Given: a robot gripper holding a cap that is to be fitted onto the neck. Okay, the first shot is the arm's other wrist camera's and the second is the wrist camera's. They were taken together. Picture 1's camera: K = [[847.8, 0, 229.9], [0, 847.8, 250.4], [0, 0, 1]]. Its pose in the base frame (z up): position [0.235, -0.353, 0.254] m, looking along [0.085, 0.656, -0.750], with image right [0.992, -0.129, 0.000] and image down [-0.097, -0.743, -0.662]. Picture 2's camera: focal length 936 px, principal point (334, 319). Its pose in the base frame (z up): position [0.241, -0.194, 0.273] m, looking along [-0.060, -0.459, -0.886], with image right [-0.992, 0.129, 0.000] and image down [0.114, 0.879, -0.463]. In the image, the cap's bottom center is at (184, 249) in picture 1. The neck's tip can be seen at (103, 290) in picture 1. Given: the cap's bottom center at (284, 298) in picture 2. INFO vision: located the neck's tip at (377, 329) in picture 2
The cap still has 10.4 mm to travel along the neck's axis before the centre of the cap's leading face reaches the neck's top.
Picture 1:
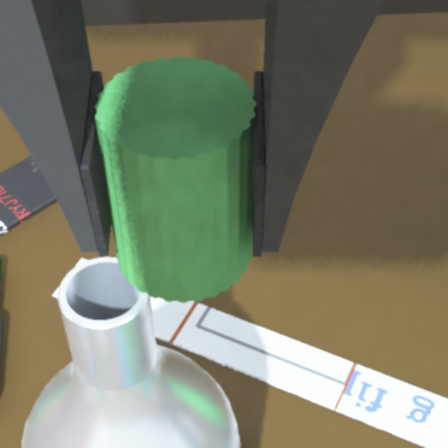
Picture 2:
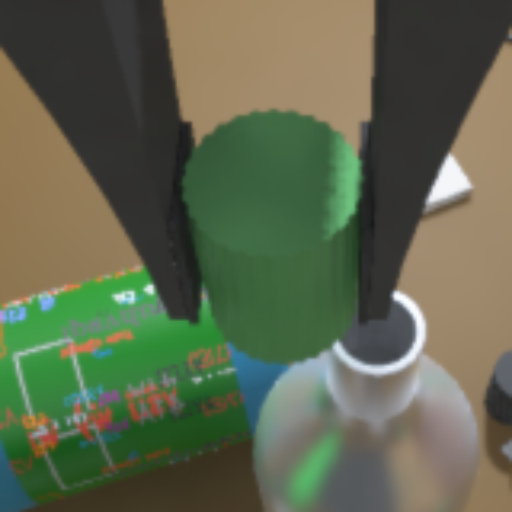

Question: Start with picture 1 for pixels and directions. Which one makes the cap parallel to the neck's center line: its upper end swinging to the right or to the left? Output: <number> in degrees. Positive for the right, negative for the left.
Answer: 0
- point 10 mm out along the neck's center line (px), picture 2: (379, 299)
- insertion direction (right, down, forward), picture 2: [0.00, 0.46, 0.89]
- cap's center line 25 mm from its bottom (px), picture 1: (177, 131)
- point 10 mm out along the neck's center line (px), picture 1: (96, 251)
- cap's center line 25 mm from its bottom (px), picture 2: (274, 202)
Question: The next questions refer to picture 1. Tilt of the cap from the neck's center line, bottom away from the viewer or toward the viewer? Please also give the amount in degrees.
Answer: 0°
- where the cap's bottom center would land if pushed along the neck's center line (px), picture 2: (287, 330)
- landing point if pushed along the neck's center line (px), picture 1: (187, 289)
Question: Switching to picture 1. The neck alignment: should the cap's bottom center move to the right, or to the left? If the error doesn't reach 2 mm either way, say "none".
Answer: left
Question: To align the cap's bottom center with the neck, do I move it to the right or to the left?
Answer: left
